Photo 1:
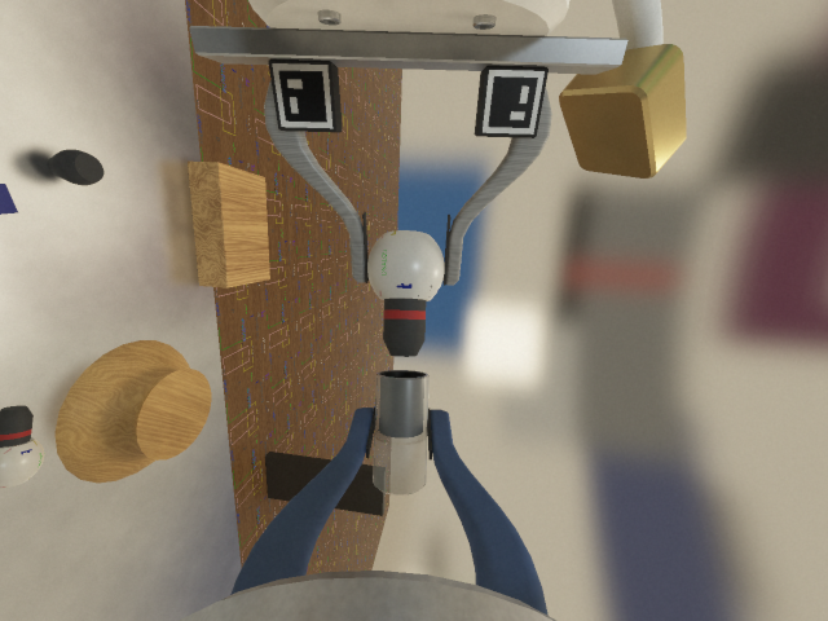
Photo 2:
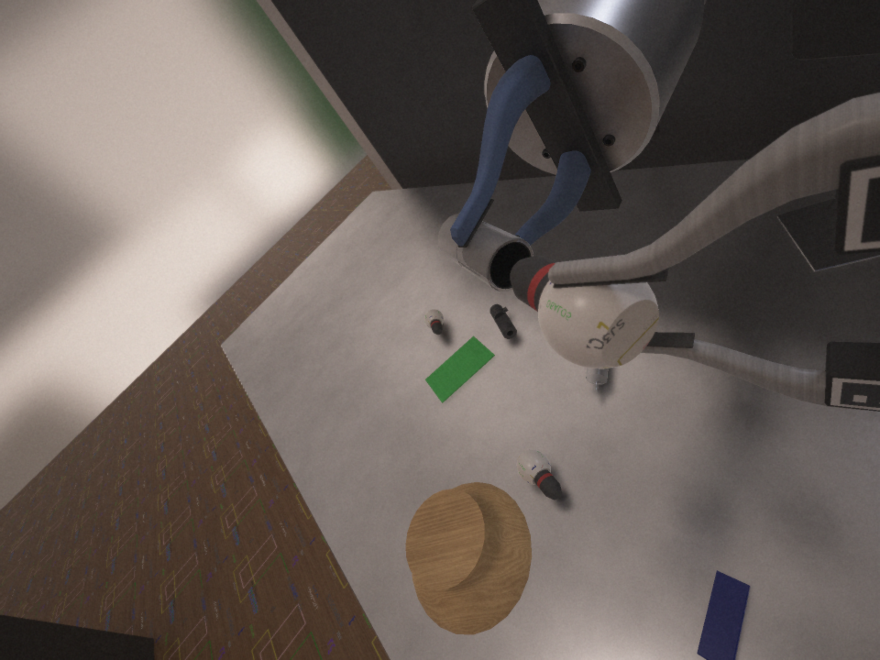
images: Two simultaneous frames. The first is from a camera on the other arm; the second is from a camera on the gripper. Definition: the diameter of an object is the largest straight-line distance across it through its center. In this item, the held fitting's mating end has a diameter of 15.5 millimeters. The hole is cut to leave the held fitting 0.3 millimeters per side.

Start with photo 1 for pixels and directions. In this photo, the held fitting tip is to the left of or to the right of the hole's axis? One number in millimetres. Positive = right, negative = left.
0

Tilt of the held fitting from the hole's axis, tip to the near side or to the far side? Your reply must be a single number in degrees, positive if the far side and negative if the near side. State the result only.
0.0

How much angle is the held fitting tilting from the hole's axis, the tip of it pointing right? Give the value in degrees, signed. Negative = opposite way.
0.1
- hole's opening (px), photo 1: (402, 373)
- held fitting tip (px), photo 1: (403, 355)
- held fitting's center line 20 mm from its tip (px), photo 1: (405, 301)
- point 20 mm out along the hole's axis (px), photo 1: (404, 319)
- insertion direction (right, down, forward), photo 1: [-0.03, 1.00, -0.03]
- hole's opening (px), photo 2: (511, 266)
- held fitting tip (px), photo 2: (522, 272)
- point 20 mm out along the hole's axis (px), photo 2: (548, 287)
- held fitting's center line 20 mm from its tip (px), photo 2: (563, 296)
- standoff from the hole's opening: 7 mm
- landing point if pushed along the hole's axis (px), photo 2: (510, 266)
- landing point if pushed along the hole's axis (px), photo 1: (403, 373)
